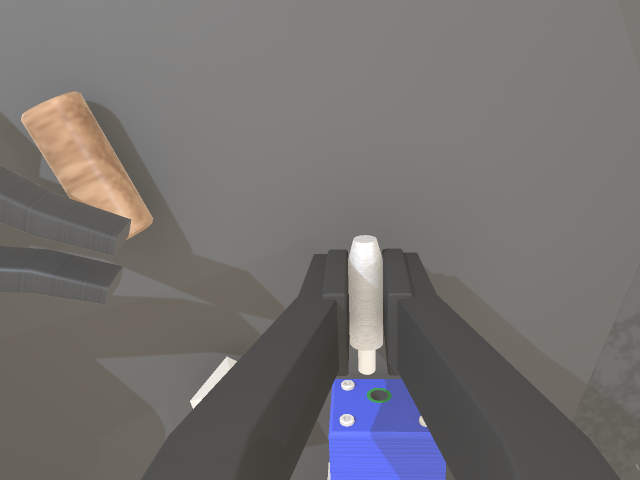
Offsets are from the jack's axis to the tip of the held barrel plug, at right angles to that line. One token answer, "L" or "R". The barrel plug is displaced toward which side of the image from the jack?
L
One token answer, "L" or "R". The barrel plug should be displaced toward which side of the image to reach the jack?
R
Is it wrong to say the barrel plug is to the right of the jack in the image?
Yes
